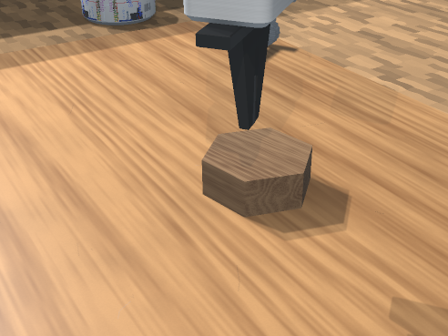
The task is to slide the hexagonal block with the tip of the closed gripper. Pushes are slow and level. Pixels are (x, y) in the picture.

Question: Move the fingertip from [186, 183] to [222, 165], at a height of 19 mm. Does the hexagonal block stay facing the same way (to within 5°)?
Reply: No
